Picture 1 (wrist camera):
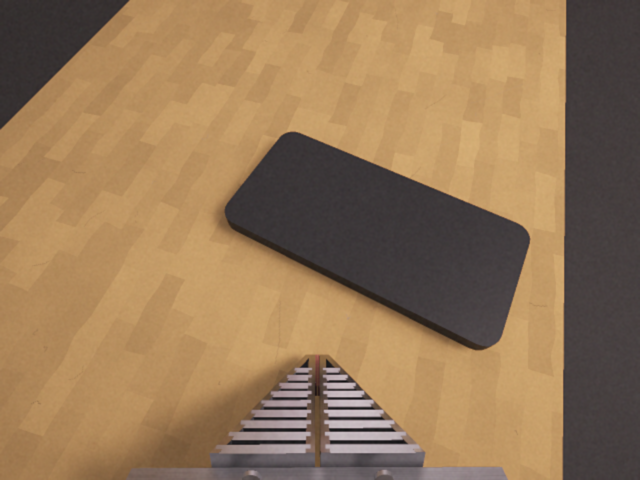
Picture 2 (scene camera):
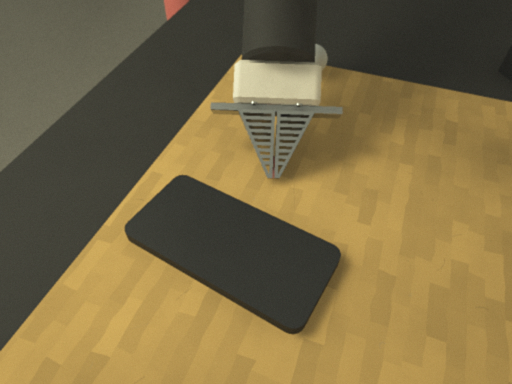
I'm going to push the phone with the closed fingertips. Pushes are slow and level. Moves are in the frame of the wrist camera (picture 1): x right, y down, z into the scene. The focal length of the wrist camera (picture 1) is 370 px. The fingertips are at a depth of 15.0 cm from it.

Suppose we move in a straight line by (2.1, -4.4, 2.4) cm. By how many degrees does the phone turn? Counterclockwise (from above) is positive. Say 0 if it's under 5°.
0

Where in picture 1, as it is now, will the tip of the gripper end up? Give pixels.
(363, 248)

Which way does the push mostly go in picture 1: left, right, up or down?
up

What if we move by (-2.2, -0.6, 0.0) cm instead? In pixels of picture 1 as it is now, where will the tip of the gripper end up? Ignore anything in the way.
(263, 344)
